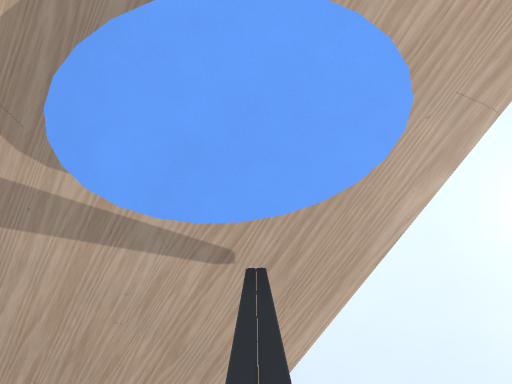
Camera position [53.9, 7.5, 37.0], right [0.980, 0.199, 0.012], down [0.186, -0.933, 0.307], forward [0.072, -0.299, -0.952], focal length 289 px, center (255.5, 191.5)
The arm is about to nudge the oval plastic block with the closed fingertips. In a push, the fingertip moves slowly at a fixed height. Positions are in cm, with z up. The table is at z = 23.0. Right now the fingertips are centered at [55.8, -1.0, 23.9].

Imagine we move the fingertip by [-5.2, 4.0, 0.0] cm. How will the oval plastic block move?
It slides, and turns clockwise by about 15° (seen from above).

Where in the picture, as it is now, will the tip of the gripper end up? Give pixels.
[165, 182]

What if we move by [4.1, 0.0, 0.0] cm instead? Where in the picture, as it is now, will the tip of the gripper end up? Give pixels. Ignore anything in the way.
[331, 286]

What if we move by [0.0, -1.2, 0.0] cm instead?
[251, 293]
